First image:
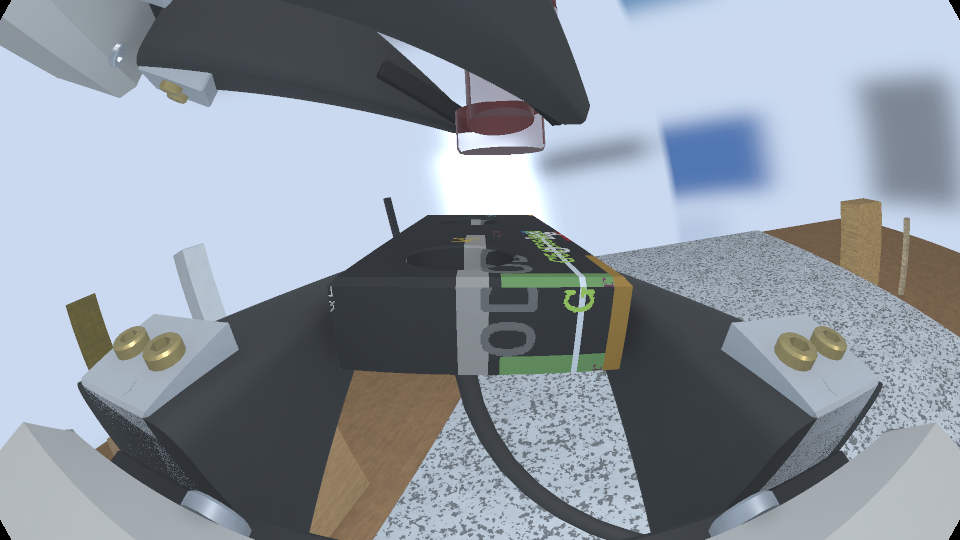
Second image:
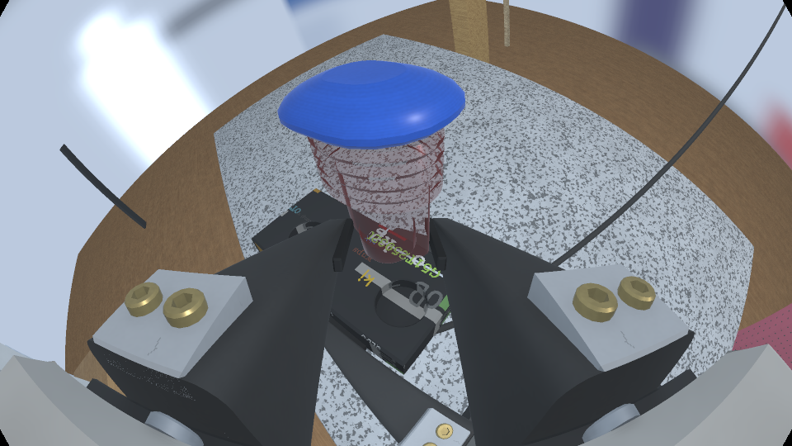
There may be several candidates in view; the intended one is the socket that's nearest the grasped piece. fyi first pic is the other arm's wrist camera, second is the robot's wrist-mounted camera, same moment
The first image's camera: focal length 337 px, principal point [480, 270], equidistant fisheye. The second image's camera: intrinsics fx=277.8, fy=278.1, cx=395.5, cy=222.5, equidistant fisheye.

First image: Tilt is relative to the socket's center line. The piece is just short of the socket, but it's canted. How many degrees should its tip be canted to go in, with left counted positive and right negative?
+3°
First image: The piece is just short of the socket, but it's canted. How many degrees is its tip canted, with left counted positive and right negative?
-3°
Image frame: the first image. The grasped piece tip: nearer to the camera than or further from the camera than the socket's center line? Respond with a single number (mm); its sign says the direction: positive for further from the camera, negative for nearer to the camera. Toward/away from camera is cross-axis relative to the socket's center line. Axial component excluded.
10.9
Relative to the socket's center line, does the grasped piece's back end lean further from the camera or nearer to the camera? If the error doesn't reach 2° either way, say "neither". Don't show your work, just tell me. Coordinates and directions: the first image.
neither
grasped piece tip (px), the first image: [501, 151]
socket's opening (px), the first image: [459, 255]
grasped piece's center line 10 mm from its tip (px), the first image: [499, 106]
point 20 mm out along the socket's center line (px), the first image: [458, 148]
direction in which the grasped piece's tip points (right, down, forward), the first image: [0.05, 0.97, 0.24]
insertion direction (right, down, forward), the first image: [0.00, 0.97, 0.26]
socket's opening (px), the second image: [401, 301]
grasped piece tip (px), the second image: [389, 242]
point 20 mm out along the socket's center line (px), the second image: [399, 274]
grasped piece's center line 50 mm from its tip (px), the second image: [368, 109]
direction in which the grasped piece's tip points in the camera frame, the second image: [0.08, 0.66, 0.75]
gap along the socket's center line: 20.4 mm
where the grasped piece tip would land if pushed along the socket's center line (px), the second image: [392, 273]
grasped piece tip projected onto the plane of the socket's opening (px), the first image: [500, 244]
